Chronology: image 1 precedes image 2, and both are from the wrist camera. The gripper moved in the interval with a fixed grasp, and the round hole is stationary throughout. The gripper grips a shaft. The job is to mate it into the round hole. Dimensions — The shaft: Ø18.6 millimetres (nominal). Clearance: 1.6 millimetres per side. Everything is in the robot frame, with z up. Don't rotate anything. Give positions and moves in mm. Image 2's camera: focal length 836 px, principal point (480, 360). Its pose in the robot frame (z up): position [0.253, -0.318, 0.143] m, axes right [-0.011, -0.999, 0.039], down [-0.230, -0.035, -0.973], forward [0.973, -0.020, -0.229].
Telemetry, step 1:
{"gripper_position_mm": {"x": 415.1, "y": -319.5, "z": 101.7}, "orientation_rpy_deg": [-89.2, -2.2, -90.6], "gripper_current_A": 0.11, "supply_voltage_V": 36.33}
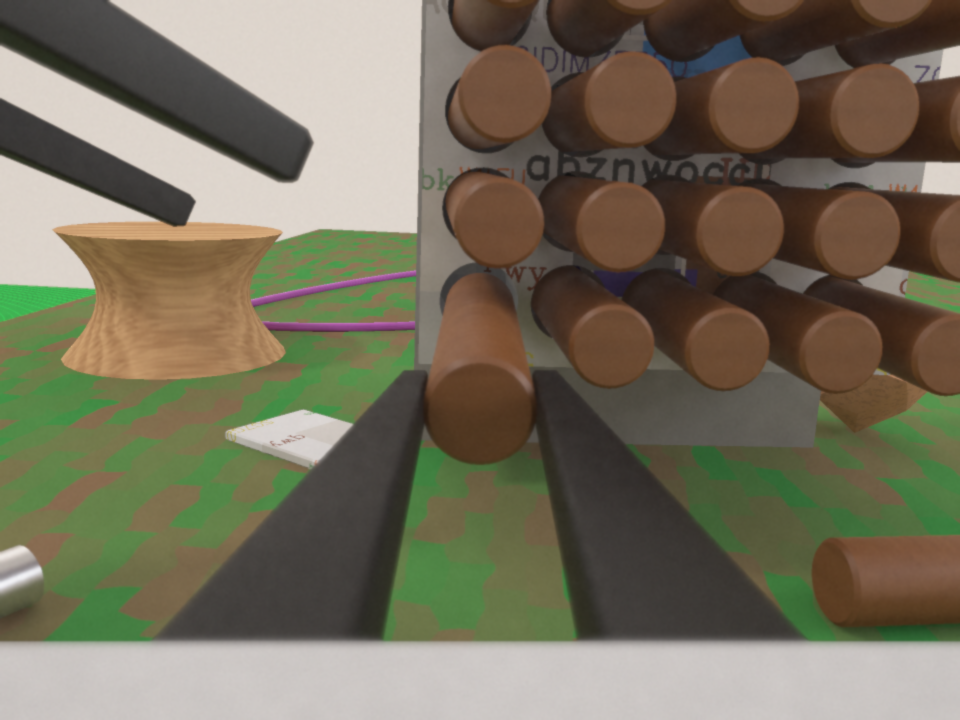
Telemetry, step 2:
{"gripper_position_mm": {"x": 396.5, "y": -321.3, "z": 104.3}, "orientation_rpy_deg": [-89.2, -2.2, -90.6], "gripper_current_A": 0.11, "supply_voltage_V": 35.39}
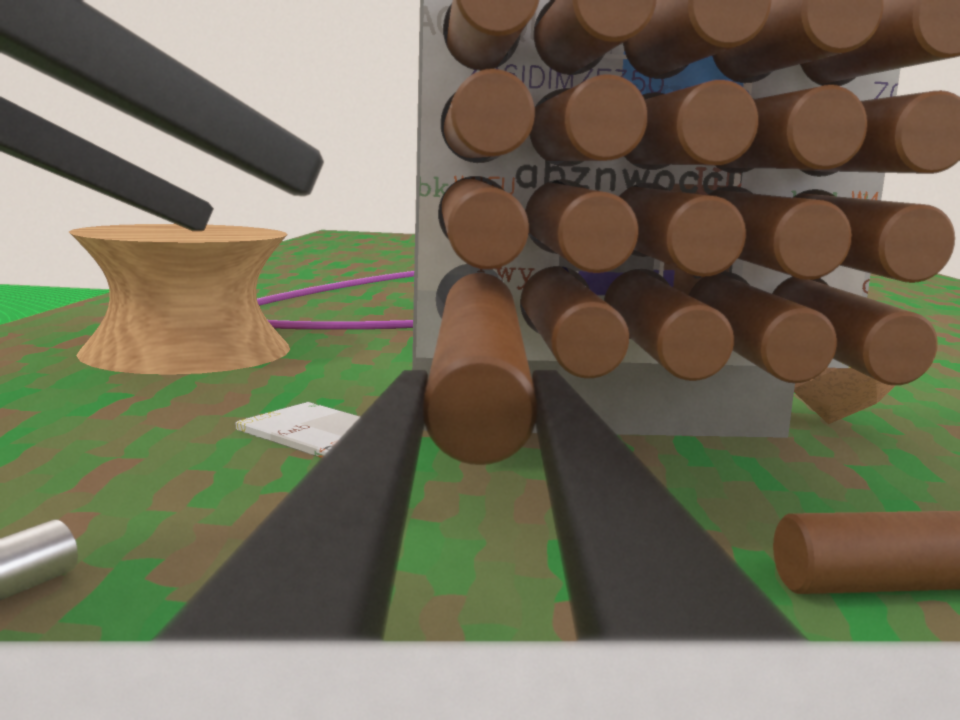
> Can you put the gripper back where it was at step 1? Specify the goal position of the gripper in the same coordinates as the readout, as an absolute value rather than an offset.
{"x": 415.1, "y": -319.5, "z": 101.7}
